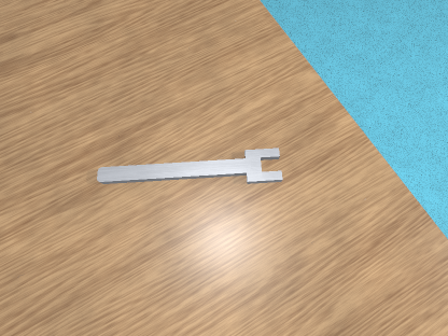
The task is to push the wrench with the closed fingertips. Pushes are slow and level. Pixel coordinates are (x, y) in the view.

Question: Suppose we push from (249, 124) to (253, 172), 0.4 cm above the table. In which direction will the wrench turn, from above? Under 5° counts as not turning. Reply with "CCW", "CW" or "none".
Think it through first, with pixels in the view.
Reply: In the view, it goes mostly down.
The center of mass is at (198, 169).
The push's line passes right of the center of mass.
Pushing down, right of the center of mass, turns it clockwise.
Answer: CW
